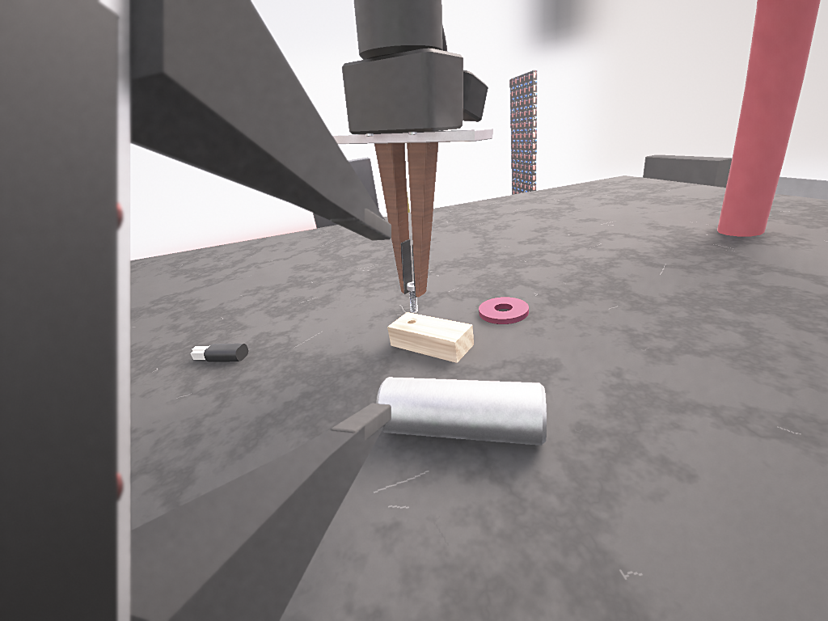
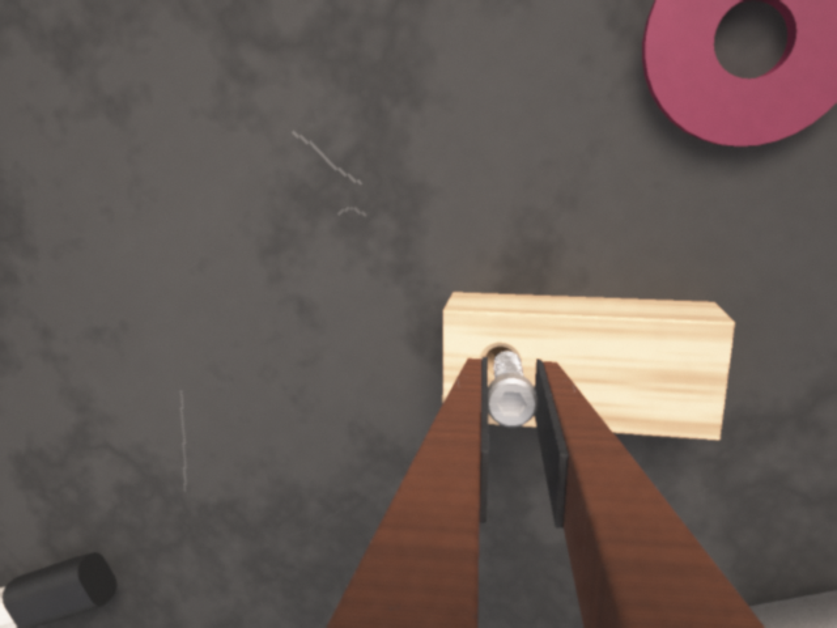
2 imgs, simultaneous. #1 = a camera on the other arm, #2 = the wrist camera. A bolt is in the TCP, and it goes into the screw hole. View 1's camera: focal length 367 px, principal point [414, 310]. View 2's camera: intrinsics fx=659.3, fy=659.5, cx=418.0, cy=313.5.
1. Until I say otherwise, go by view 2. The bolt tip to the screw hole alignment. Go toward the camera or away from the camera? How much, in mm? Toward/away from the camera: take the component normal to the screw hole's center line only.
2.9 mm away
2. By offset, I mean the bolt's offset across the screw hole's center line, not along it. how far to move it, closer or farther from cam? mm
farther, 2.9 mm
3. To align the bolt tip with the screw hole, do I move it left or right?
Left
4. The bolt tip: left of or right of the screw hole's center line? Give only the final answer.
Right
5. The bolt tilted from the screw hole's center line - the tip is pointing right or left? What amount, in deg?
4 degrees left
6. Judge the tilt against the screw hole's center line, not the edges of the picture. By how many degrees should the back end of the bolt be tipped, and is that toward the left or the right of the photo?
4°, toward the left.
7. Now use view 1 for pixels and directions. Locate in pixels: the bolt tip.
[414, 311]
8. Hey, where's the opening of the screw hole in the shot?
[411, 320]
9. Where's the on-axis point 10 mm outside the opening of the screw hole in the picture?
[409, 309]
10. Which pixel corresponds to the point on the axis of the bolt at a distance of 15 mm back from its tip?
[413, 294]
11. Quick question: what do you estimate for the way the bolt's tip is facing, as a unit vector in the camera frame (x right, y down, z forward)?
[0.05, 0.89, 0.45]
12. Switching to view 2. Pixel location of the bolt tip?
[507, 364]
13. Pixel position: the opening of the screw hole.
[500, 362]
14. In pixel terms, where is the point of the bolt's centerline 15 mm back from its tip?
[510, 388]
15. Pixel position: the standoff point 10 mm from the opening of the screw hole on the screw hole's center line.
[497, 378]
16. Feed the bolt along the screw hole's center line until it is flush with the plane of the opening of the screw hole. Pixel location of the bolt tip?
[509, 352]
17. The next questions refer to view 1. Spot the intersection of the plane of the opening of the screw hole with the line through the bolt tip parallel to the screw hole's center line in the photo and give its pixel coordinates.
[415, 319]
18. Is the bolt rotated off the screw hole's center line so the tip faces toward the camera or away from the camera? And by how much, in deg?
1 degree away
